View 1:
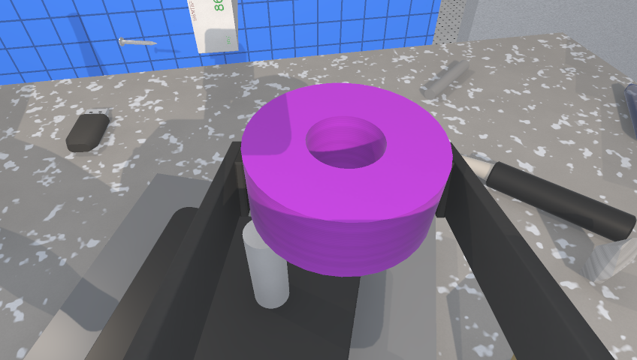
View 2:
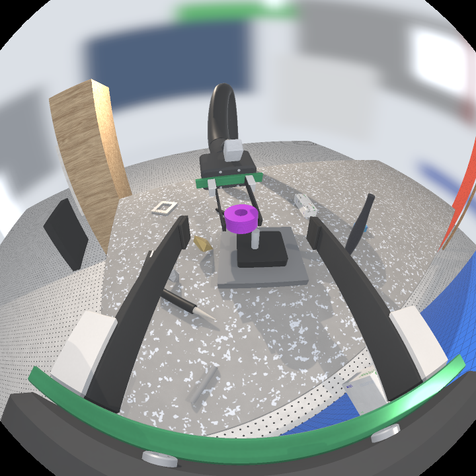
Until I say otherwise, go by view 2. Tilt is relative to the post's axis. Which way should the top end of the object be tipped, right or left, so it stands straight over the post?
It should be tipped right.

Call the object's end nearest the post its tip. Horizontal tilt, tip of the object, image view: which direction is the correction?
Left

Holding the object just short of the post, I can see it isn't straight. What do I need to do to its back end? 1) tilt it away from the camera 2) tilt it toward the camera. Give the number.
2

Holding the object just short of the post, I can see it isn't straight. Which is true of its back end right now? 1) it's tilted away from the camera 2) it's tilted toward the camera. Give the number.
1

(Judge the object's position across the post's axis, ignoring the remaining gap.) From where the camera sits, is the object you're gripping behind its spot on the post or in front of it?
In front

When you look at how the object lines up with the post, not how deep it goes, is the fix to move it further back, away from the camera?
Yes

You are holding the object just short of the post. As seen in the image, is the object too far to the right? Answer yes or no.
No
